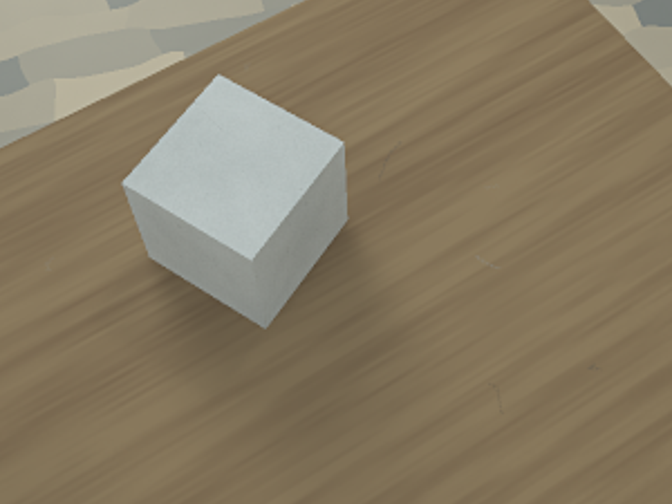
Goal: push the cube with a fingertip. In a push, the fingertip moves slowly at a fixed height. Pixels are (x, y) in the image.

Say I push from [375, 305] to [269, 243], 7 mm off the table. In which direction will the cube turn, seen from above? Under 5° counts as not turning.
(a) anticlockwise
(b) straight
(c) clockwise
b
